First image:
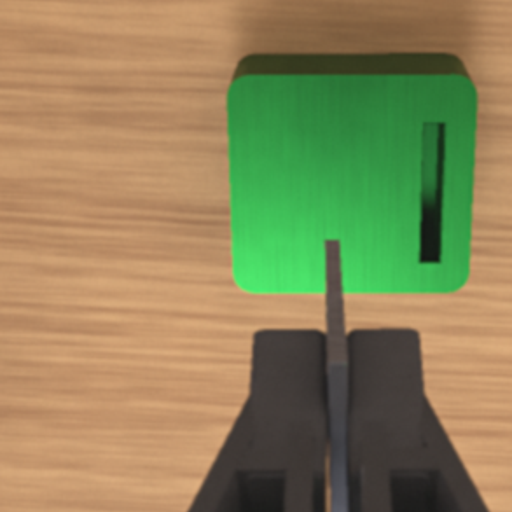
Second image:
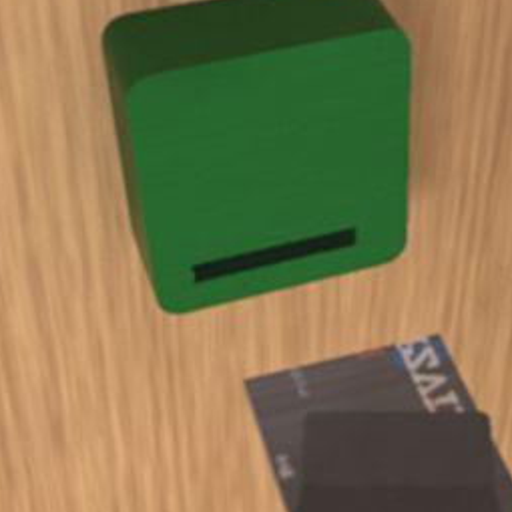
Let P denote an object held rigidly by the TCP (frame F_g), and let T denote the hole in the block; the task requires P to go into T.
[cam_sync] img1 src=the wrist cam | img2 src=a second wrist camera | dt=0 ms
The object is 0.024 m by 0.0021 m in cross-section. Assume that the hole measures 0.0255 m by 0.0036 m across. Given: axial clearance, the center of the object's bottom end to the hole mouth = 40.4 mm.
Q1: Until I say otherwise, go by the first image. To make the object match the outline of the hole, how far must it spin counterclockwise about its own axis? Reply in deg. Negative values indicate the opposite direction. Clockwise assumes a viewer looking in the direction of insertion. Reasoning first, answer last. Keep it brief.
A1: Across its leading end, its midline runs from (325, 317) to (340, 317)
Matched to the hole, that would run from (325, 317) to (340, 317)
So it's rolled about 0°
Final answer: 0
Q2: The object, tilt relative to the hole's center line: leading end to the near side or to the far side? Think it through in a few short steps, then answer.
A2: Leading end at (332, 317)
30 mm back along its center line: (338, 444)
If it were straight, that would be at (333, 435)
The difference has a component of 10.0 px to the far side
At about 7.57 px/mm, that's 10.0 / 7.57 = 1.3 mm
Its tail end leans asin(1.3 / 30) = 2° that way, so its leading end points to the near side
Final answer: near side
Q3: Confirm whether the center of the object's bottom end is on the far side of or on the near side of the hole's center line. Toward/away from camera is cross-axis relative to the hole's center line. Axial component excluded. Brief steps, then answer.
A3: The first image: leading end at (332, 317), hole at (432, 194)
The second image: leading end at (342, 360), hole at (276, 255)
Let g be the gap along the axis, d the offset away from the first image's camera, and s the offset to the right in the first image
s ≈ -17.5 mm
In the first image it looks 13.2 mm out along the axis: 0.35 g + 0.93 d + 0.12 s = 13.2
In the second image it looks 14.5 mm out along the axis: 0.68 g - 0.12 d + 0.73 s = 14.5
Solving: g = 40.3 mm, d = 1.3 mm
Final answer: far side
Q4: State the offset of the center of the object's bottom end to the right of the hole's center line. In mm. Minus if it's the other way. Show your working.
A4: Leading end at (332, 317), hole at (432, 194)
Gap along the axis ≈ 40.4 mm
Pushed straight in, it lands at (332, 213)
Its miss has a component of 101.1 px left
Scale that way ≈ 5.78 px/mm
Offset = 101.1 / 5.78 = 17.5 mm
Final answer: -17.5
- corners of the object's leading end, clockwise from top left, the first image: (324, 239), (340, 238), (340, 390), (326, 390)
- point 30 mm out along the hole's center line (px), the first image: (449, 264)
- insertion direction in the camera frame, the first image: [0.01, -0.36, 0.93]
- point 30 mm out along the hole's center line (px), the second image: (343, 393)
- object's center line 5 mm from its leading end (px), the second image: (355, 391)
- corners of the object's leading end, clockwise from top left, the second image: (242, 378), (438, 332), (438, 344), (243, 390)
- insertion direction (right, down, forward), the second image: [-0.35, -0.62, 0.70]
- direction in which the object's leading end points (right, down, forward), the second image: [-0.31, -0.64, 0.70]
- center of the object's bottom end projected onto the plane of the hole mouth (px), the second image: (247, 167)
